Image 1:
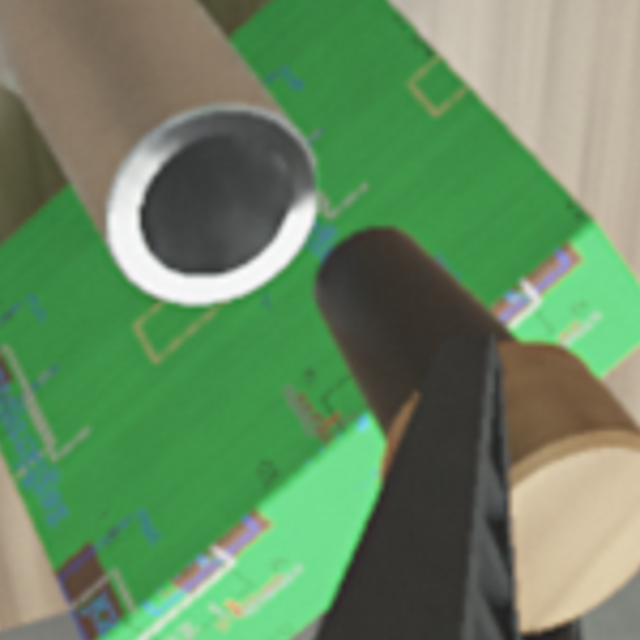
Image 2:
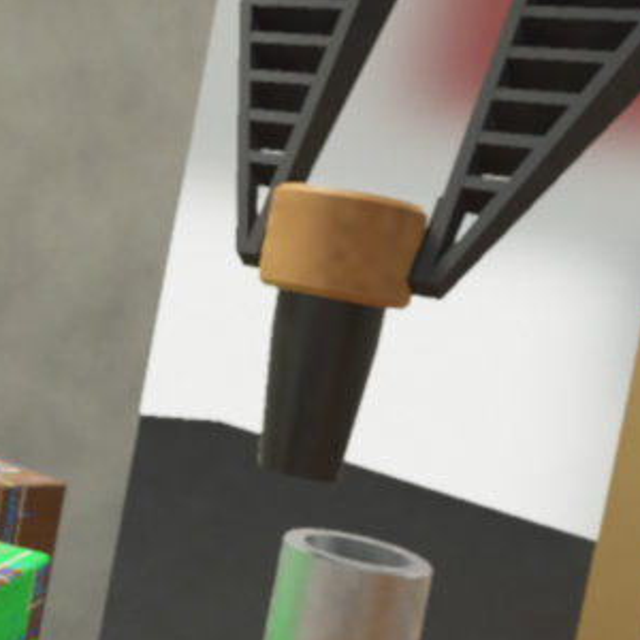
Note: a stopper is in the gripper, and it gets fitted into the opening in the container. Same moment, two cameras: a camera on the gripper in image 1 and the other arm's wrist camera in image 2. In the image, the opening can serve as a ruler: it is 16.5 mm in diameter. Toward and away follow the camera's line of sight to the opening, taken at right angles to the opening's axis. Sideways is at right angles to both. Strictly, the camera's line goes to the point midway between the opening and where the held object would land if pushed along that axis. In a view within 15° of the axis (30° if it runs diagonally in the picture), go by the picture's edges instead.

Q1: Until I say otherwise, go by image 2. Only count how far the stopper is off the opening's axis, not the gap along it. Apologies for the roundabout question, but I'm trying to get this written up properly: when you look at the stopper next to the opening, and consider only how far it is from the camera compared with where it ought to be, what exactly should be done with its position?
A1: Move it farther from the camera

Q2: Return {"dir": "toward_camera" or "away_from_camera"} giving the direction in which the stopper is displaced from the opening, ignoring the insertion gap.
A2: {"dir": "toward_camera"}

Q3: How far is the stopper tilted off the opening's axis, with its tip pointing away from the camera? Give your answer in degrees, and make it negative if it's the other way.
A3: 0.0
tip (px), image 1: (368, 277)
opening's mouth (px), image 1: (216, 209)
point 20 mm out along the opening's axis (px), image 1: (293, 323)
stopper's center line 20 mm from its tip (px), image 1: (456, 397)
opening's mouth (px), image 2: (358, 550)
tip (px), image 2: (298, 471)
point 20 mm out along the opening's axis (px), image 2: (383, 420)
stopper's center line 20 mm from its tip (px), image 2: (324, 337)
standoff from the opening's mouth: 10.6 mm
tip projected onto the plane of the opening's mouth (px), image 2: (284, 542)
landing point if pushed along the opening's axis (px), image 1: (325, 221)
